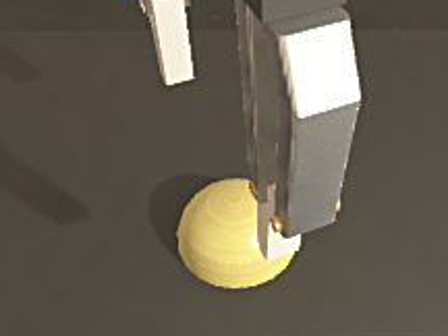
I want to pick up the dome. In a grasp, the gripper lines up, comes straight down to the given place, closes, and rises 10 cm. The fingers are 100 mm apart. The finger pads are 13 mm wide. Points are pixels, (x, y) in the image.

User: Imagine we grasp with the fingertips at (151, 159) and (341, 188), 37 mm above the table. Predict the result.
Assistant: The fingers miss it, and close on air.
